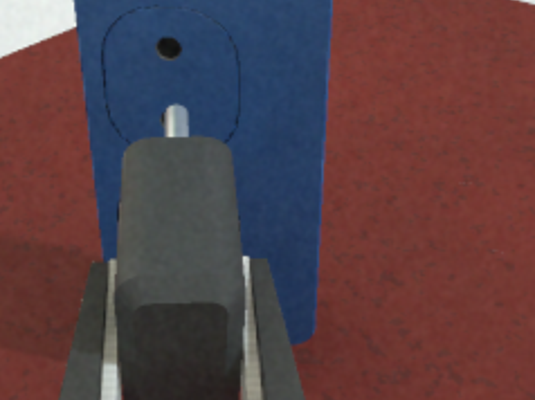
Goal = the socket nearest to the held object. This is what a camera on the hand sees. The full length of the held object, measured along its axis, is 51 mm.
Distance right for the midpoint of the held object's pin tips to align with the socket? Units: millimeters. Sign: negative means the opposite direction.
-5
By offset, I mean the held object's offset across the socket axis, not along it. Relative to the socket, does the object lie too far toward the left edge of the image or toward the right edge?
It lies too far toward the right edge.
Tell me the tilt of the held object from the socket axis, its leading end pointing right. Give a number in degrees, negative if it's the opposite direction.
-12
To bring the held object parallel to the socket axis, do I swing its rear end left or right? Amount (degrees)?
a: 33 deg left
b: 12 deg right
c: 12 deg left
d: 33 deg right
c
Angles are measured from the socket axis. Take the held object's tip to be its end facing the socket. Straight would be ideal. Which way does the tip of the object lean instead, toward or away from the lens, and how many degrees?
Toward the lens, 6°
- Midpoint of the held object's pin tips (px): [177, 147]
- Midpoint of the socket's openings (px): [170, 85]
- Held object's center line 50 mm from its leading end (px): [181, 368]
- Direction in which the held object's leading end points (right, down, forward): [-0.03, -0.60, 0.80]
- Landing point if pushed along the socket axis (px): [192, 94]
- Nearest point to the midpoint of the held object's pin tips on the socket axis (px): [152, 137]
